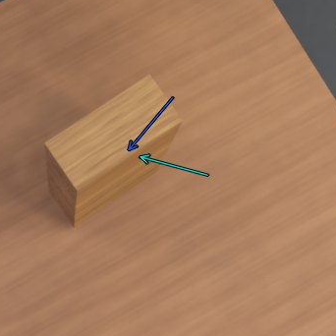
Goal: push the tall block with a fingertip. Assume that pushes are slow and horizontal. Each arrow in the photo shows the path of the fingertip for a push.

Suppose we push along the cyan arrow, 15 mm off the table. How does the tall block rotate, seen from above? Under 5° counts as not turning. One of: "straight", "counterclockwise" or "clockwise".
counterclockwise
